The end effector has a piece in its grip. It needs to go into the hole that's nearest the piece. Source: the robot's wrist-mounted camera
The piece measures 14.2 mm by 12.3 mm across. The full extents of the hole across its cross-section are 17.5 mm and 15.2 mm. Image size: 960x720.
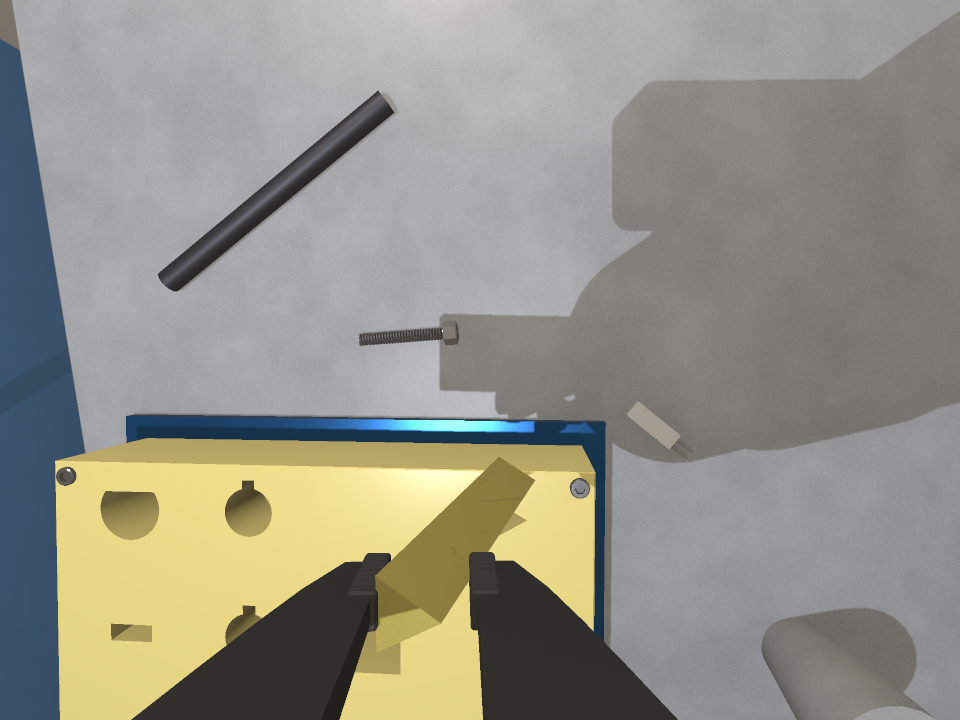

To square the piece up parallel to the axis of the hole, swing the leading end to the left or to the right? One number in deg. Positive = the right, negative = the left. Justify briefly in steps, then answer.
Leading end at (511, 478)
50 mm back along its center line: (468, 530)
If it were straight, that would be at (504, 525)
The difference has a component of 36.1 px to the left
At about 4.0 px/mm, that's 36.1 / 4.0 = 9.0 mm
Its rear end leans asin(9.0 / 50) = 10° that way, so its leading end points to the right
So: -10
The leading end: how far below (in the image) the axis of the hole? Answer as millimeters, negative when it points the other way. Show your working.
Leading end at (511, 478), hole at (498, 519)
Gap along the axis ≈ 12.2 mm
Pushed straight in, it lands at (512, 470)
Its miss has a component of 49.6 px toward the top of the picture
Scale that way ≈ 2.8 px/mm
Offset = 49.6 / 2.8 = 17.7 mm
So: -17.7
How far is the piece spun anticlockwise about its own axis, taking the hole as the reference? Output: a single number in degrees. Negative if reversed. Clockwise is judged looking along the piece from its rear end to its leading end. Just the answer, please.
0
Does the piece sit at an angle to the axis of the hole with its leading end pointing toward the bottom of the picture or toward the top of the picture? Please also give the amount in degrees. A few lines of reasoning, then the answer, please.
Leading end at (511, 478)
50 mm back along its center line: (468, 530)
If it were straight, that would be at (504, 525)
The difference has a component of 7.0 px toward the bottom of the picture
At about 3.97 px/mm, that's 7.0 / 3.97 = 1.8 mm
Its rear end leans asin(1.8 / 50) = 2° that way, so its leading end points toward the top of the picture
So: 2° up
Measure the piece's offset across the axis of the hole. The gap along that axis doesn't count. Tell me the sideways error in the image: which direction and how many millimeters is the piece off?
Right, 4.8 mm
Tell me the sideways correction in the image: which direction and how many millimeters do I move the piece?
Left, 4.8 mm
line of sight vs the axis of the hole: 17°
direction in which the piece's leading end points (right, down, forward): [0.26, -0.06, 0.96]
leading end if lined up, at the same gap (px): (496, 530)
